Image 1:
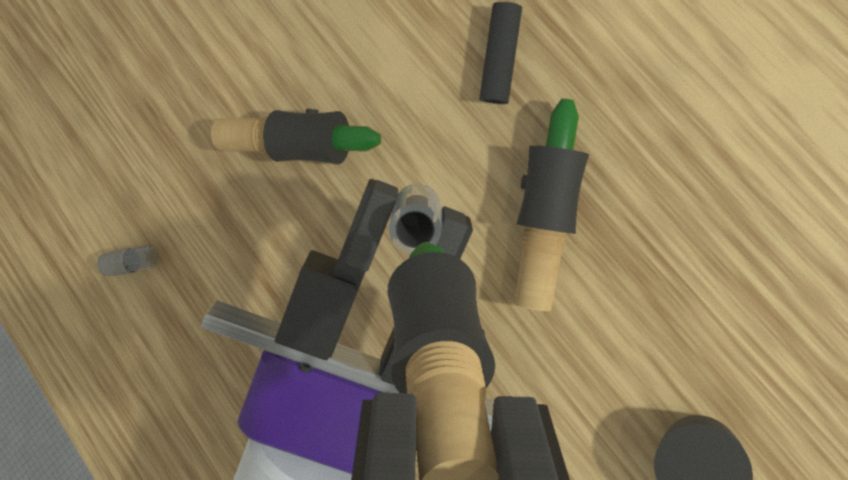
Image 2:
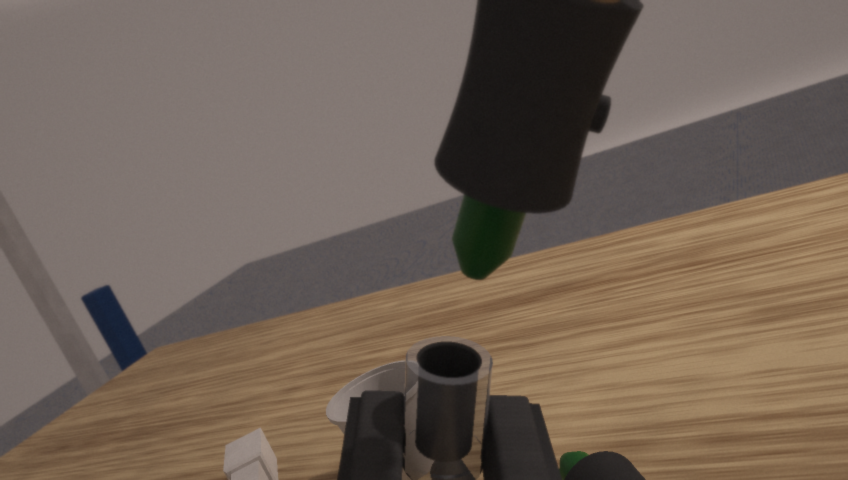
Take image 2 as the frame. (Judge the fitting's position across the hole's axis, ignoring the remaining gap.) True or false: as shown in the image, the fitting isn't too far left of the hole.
True
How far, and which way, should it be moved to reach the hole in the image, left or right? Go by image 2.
3.6 mm left
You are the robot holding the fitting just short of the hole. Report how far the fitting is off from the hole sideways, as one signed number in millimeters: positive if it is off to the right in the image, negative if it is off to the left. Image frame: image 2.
+3.6 mm
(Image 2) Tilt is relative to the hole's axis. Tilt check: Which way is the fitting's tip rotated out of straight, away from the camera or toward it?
The tip is rotated 8° away from the camera.
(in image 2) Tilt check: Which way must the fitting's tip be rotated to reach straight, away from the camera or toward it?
The tip must be rotated 8° toward the camera.
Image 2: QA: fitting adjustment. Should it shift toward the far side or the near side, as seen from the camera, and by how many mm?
Near side, 1.9 mm
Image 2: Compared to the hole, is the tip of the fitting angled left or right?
Left.
